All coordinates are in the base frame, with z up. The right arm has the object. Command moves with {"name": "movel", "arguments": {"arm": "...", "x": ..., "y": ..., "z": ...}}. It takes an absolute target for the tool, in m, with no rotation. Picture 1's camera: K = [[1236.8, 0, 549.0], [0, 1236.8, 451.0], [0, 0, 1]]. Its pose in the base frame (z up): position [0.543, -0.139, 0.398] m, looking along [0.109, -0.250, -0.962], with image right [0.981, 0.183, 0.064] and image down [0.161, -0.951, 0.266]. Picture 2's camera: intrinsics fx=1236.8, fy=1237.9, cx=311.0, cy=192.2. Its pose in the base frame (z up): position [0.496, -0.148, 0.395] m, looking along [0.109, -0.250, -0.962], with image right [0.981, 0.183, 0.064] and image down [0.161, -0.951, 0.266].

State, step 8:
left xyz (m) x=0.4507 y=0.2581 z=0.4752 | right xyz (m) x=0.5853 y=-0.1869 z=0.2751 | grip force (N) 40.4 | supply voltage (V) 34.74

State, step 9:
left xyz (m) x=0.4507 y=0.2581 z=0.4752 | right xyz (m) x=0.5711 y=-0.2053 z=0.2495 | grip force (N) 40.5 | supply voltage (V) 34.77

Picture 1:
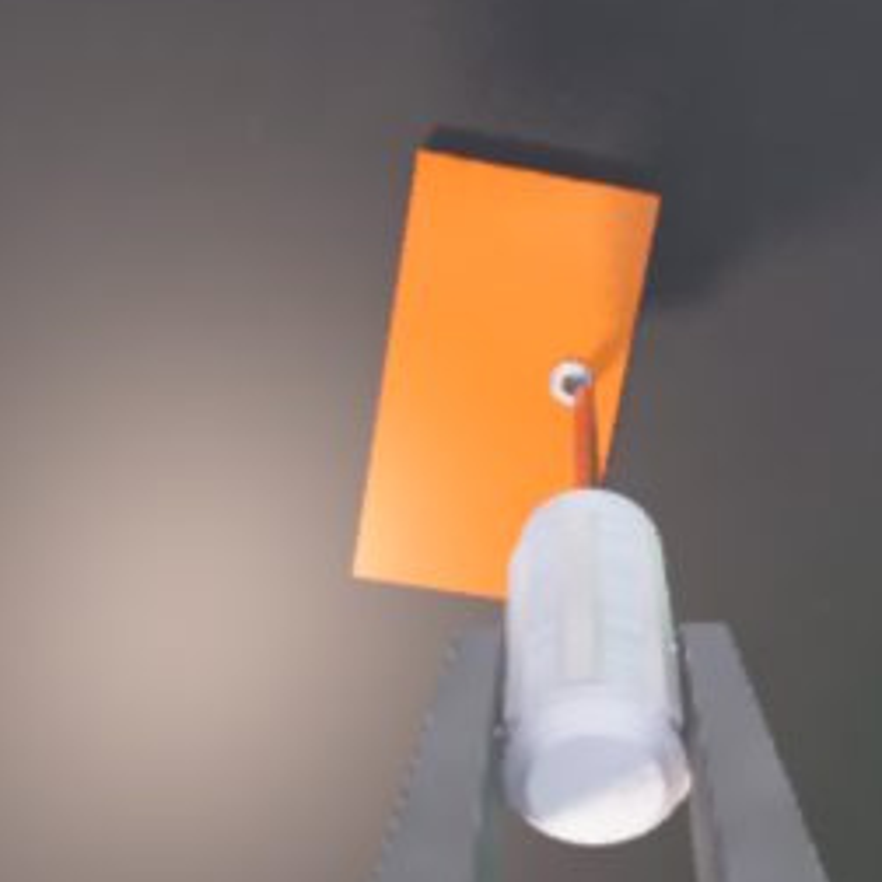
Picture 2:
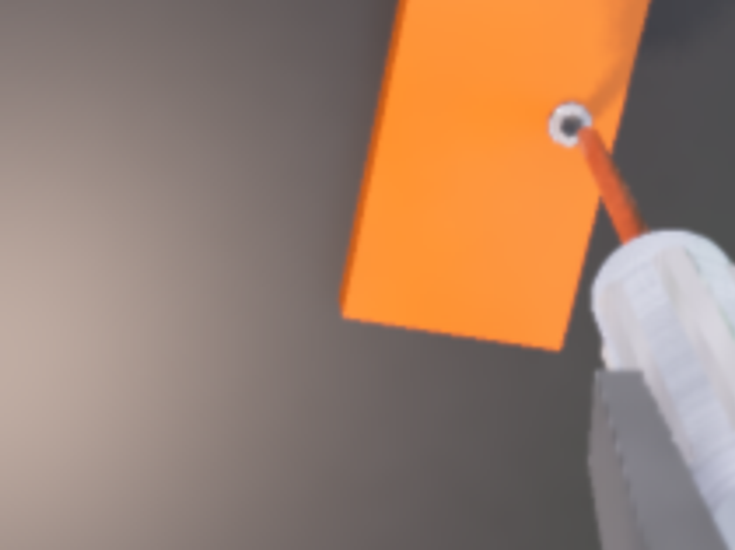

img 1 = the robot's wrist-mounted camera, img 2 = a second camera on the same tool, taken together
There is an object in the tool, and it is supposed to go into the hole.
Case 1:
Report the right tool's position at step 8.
x=0.5853 y=-0.1869 z=0.2751
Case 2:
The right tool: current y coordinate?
-0.2053
